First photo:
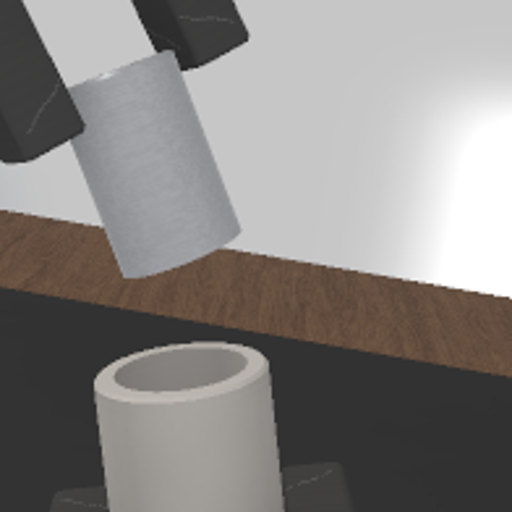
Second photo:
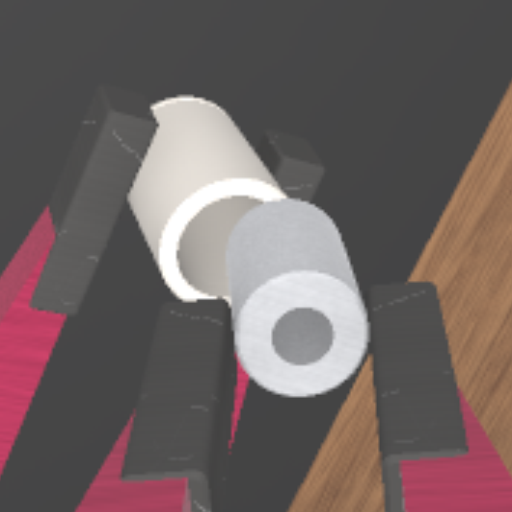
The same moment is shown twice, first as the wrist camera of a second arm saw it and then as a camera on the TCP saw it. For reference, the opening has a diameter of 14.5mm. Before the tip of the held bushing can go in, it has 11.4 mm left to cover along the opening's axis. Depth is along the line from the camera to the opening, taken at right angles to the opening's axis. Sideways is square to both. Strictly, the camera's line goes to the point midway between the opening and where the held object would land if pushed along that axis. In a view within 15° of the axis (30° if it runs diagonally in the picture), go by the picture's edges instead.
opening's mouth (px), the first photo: (180, 368)
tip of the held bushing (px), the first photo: (182, 252)
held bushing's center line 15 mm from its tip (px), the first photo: (133, 126)
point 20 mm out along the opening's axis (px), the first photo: (159, 185)
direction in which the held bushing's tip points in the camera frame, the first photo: [0.36, 0.93, 0.08]
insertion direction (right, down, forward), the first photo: [0.11, 0.99, 0.11]
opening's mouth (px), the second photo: (231, 246)
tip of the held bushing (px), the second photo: (284, 254)
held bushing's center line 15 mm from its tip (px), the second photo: (296, 308)
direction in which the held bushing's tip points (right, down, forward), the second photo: [-0.10, -0.17, 0.98]
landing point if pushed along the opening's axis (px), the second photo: (256, 211)
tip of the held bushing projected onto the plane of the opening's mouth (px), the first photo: (193, 352)
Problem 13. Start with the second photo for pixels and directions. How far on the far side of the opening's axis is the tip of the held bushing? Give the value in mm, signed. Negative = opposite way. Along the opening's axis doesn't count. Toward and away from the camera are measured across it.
-2.5
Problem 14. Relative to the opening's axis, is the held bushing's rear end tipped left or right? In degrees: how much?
9° left
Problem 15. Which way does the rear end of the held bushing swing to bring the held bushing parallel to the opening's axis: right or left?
right
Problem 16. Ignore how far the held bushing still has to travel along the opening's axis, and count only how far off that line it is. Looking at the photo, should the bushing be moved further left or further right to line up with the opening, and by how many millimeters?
Further left, 5.0 mm
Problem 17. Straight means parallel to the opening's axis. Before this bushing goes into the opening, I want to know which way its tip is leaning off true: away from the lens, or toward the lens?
Away from the lens
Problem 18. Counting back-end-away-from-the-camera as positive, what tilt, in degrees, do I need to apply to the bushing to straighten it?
12 degrees
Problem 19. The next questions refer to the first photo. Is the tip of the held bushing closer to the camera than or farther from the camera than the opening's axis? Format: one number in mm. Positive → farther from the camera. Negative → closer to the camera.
5.4
